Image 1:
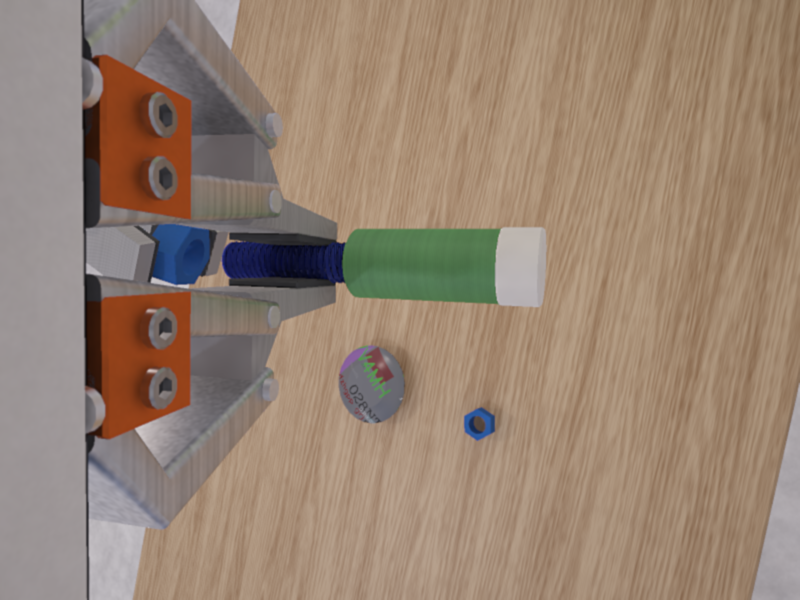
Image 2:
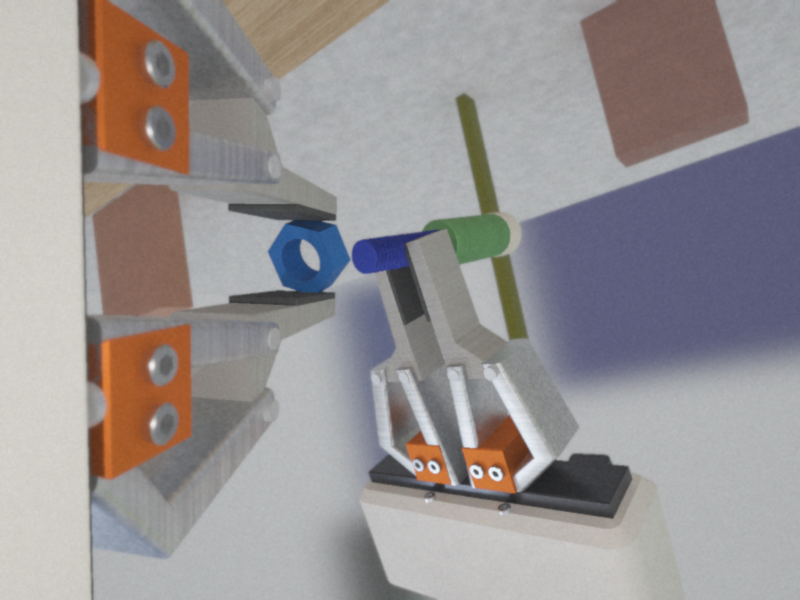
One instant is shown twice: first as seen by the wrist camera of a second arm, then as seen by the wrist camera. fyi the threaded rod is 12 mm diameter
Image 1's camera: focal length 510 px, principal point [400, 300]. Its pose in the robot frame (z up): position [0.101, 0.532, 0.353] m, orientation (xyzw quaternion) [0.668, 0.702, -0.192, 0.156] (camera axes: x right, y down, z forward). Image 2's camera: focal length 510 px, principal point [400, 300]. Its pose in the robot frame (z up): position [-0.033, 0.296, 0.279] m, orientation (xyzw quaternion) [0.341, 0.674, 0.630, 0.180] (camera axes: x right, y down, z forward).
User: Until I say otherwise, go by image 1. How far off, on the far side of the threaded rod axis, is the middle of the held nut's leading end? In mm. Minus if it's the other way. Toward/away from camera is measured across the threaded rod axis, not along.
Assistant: 4
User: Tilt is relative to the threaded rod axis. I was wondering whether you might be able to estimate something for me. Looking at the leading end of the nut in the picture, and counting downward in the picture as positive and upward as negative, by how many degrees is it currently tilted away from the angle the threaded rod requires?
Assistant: +16°
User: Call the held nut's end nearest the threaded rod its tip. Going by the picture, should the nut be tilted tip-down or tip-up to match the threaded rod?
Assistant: tip-up
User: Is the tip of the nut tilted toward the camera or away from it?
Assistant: away
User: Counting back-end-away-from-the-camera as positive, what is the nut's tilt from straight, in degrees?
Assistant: -12 degrees
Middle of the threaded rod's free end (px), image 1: [233, 260]
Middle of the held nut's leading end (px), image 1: [193, 257]
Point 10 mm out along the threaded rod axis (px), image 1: [206, 259]
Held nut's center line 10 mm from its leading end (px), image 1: [166, 248]
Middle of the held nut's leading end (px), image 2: [318, 251]
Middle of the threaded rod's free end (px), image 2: [362, 257]
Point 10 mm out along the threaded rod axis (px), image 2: [340, 260]
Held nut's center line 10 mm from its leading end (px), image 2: [300, 260]
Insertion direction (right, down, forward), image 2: [0.65, -0.18, 0.74]
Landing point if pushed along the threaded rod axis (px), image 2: [361, 245]
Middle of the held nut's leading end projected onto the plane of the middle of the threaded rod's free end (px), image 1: [241, 258]
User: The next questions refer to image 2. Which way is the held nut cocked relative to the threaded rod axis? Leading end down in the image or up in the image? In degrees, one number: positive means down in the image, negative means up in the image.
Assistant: -11
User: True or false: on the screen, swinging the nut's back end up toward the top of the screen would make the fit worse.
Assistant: False
